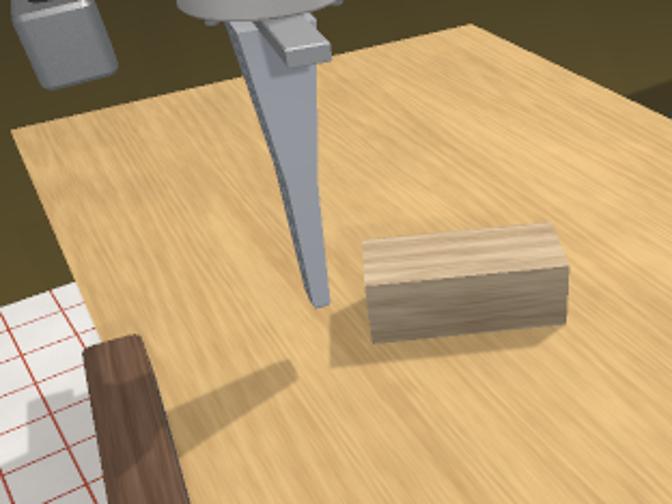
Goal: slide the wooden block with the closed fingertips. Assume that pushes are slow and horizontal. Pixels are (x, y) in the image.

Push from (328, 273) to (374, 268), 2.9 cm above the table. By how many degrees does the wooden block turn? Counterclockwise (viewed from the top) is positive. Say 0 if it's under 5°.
0
